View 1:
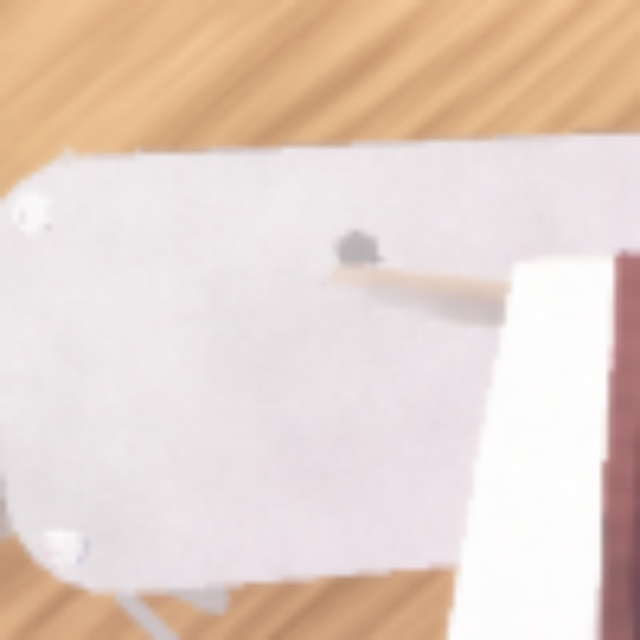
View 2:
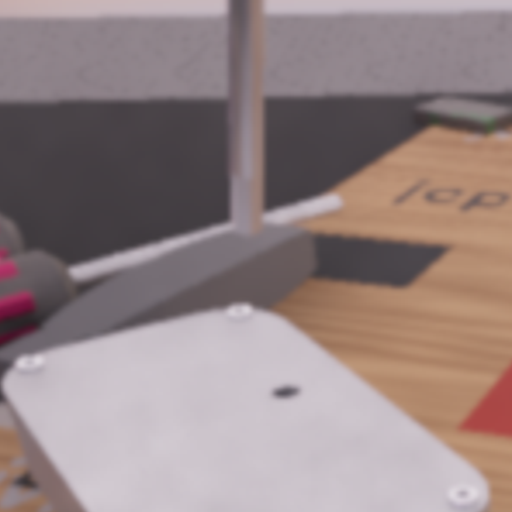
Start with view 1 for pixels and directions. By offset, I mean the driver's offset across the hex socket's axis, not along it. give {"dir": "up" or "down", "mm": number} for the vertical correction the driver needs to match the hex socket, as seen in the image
{"dir": "up", "mm": 1.1}
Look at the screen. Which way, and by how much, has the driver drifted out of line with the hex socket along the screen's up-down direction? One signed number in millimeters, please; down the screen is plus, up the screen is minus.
+1.1 mm
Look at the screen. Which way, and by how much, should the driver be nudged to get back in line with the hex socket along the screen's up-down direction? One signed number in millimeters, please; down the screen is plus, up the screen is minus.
-1.1 mm
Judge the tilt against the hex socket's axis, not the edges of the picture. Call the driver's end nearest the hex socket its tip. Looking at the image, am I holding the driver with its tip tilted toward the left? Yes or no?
Yes
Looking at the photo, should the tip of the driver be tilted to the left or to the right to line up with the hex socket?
To the right.
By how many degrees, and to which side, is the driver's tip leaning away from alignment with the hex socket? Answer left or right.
22 degrees, left
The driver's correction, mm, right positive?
1.5 mm
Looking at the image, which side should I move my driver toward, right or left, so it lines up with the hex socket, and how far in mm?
Right, 1.5 mm
